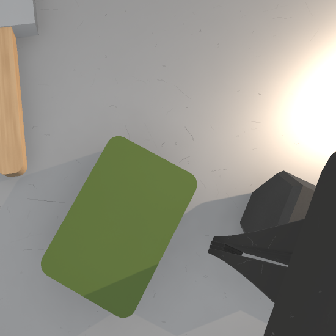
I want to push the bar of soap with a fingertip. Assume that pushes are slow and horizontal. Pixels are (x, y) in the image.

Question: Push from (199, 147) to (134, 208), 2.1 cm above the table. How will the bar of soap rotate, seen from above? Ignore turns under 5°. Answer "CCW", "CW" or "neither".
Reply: neither
